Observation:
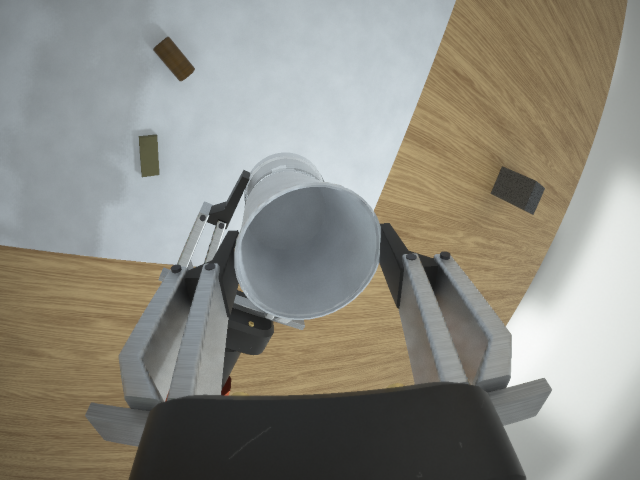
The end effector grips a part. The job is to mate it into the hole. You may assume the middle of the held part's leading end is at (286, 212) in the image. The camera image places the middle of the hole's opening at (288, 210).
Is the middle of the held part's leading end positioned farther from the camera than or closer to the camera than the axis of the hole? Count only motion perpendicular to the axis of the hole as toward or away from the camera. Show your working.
Leading end at (286, 212), hole at (288, 210)
Gap along the axis ≈ 13.1 mm
Pushed straight in, it lands at (285, 205)
Its miss has a component of 5.5 px closer to the camera
Scale that way ≈ 1.38 px/mm
Offset = 5.5 / 1.38 = 4.0 mm
So: closer
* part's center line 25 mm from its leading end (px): (294, 227)
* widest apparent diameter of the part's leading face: 84 px
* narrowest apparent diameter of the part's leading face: 77 px
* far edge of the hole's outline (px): (295, 246)
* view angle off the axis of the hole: 22 degrees
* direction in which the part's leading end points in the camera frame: [-0.29, -0.40, 0.87]
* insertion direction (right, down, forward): [-0.16, -0.42, 0.89]
